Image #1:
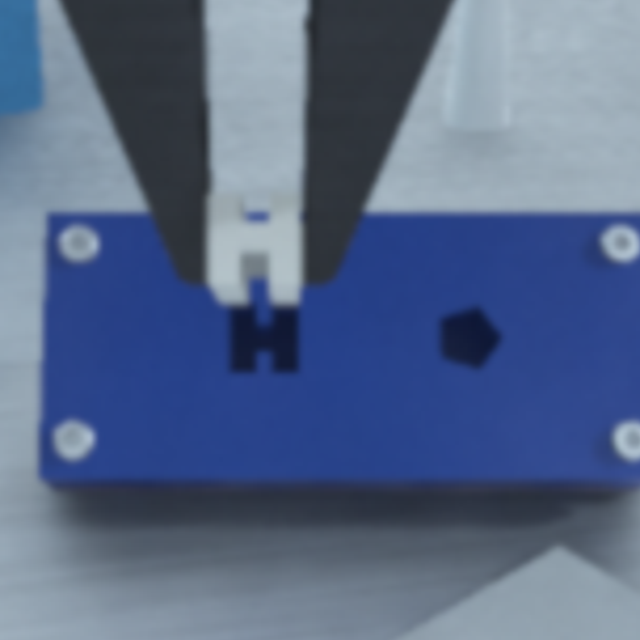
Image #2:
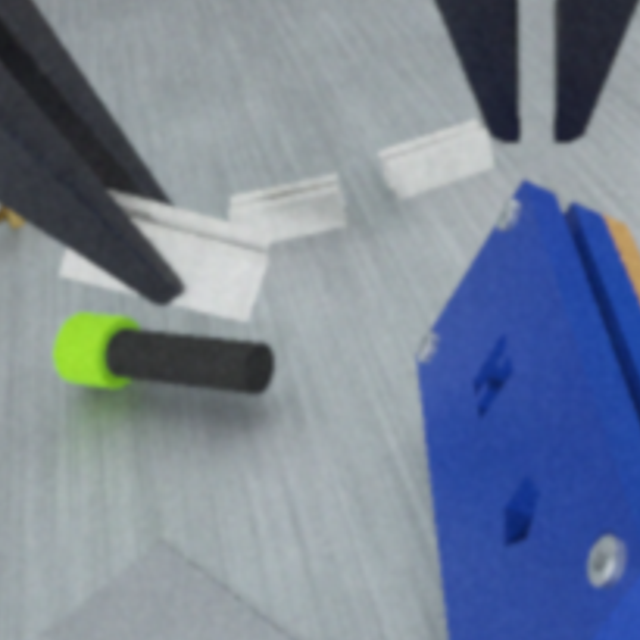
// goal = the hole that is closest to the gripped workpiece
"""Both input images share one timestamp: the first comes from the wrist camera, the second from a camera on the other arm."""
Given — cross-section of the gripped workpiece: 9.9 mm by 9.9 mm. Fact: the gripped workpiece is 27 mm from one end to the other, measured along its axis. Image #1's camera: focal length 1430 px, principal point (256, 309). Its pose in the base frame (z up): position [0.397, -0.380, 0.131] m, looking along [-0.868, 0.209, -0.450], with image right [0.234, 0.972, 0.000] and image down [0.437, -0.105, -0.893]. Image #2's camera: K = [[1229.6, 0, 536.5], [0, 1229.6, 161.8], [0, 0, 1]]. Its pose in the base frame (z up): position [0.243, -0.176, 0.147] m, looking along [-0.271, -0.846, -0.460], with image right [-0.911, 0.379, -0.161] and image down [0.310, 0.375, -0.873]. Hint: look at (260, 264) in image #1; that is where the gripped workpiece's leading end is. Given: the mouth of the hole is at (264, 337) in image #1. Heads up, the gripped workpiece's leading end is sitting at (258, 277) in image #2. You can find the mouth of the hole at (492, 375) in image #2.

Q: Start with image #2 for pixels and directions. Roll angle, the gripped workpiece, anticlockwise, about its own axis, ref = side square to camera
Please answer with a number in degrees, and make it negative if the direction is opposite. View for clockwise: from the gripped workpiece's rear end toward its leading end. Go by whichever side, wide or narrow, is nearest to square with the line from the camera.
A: -31
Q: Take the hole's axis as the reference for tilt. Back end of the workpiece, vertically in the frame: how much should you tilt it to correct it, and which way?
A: 7°, up
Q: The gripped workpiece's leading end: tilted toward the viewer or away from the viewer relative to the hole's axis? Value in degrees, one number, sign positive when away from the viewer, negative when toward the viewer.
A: -5
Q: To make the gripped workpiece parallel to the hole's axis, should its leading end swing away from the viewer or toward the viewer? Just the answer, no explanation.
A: Away
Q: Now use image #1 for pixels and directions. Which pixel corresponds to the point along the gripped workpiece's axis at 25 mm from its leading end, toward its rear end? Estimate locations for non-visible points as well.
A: (254, 239)
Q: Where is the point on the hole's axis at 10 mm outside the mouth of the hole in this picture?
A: (264, 324)
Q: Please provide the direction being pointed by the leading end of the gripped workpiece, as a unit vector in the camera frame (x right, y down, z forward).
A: [0.02, 0.08, 1.00]
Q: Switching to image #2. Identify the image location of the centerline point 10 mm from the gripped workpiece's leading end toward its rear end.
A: (191, 259)
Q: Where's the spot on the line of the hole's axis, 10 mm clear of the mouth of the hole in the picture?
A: (437, 354)
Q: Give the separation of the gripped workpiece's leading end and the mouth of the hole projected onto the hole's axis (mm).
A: 41 mm
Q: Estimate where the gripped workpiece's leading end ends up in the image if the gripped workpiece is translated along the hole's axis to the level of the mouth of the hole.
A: (494, 368)
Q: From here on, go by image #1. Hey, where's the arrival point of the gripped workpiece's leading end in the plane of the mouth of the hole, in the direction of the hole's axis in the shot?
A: (259, 331)
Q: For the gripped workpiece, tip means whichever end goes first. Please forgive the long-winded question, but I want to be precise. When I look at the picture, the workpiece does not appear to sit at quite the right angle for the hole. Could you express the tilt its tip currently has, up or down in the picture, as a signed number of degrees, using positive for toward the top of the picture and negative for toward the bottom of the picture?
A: +8°
